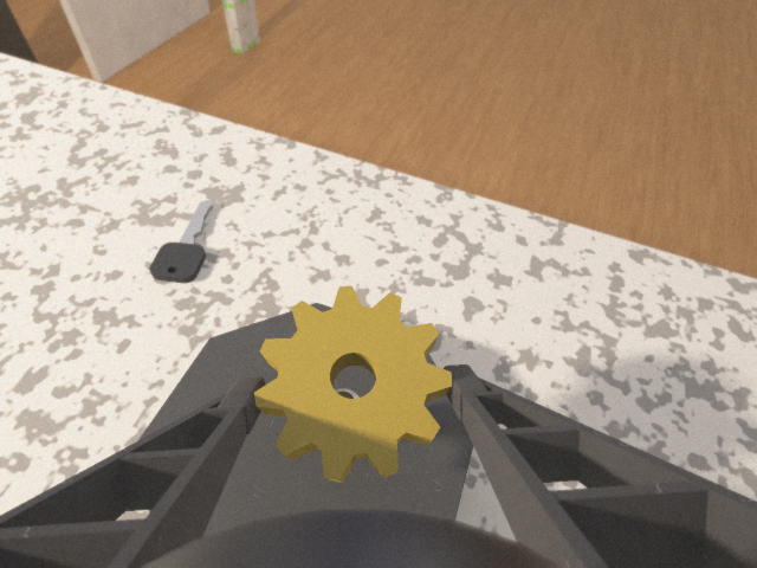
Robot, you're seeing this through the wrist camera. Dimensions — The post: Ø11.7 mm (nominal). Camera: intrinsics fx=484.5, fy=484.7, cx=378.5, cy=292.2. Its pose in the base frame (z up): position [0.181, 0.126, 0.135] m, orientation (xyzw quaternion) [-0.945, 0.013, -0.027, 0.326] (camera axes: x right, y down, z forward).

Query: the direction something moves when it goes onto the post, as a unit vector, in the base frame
[0.00, 0.00, -1.00]
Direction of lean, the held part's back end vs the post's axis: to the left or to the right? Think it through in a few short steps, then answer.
Bottom at [354, 386]
10 mm back along its center line: [353, 378]
If it were straight, that would be at [355, 369]
The difference has a component of 1.6 px to the left
At about 3.66 px/mm, that's 1.6 / 3.66 = 0.4 mm
Its back end leans asin(0.4 / 10) = 2° that way, so its bottom points to the right
Answer: Left
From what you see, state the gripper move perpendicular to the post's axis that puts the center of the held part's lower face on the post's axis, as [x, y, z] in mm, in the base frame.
[-3.8, -0.1, 0.0]
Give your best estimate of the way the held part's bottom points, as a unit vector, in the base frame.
[0.04, 0.25, -0.97]
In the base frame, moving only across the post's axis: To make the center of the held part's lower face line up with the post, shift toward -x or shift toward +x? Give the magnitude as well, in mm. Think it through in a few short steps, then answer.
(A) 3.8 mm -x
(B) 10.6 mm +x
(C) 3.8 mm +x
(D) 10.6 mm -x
Move to the right ≈ -3.8 mm, along [1.00, 0.01, 0.00]
Move further from the camera ≈ -0.1 mm, along [-0.01, 1.00, 0.00]
x: -3.8 × 1.0 + -0.1 × -0.01 = -3.8 mm
Answer: A
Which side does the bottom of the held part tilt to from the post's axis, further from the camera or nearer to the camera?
Further
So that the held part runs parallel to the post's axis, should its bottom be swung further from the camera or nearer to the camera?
Nearer
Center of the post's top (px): [342, 402]
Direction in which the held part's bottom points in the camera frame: [-0.01, 0.40, 0.92]
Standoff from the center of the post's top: 10.4 mm
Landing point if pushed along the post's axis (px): [354, 402]
